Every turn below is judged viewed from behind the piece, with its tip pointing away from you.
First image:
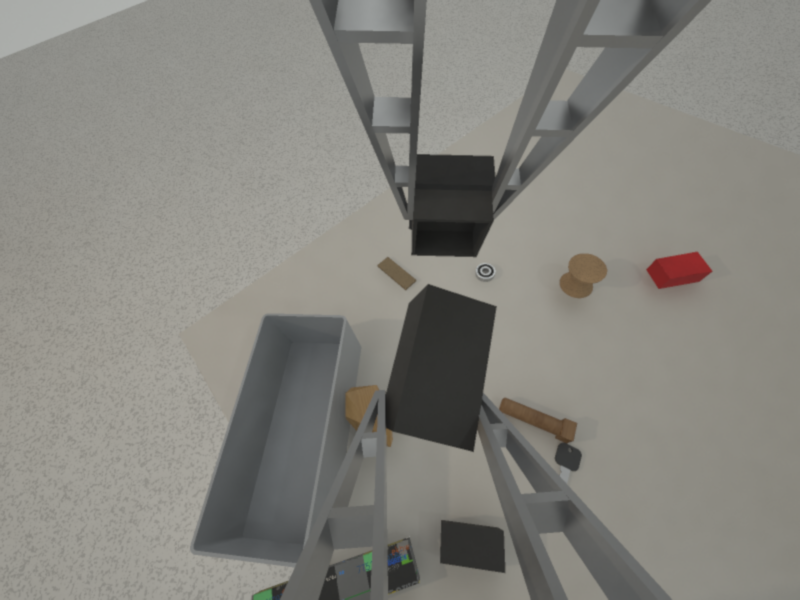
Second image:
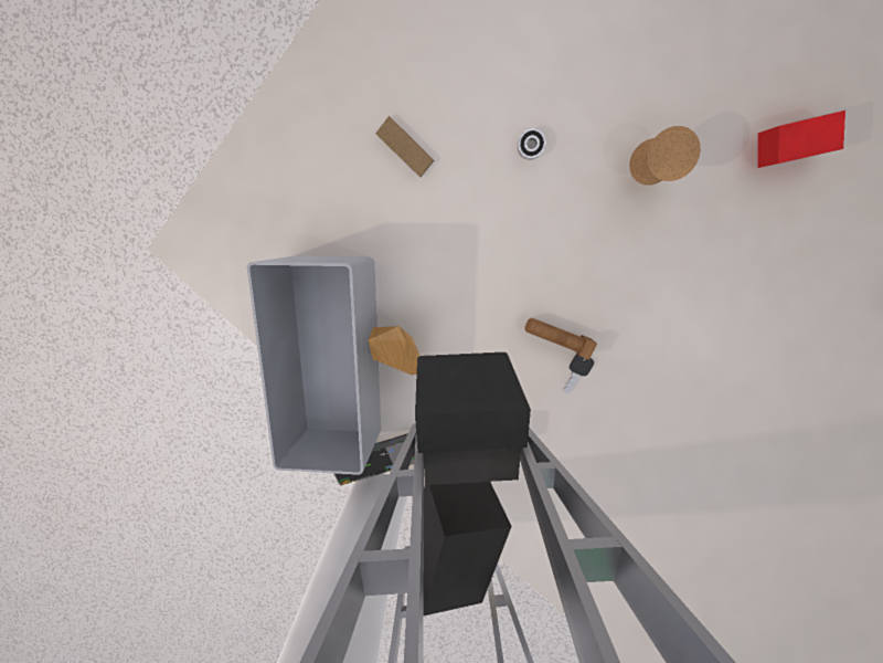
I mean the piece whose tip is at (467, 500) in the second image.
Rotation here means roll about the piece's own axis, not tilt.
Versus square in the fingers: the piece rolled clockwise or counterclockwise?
Clockwise

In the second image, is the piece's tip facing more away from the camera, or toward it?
Toward

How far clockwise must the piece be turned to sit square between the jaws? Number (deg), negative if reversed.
-14
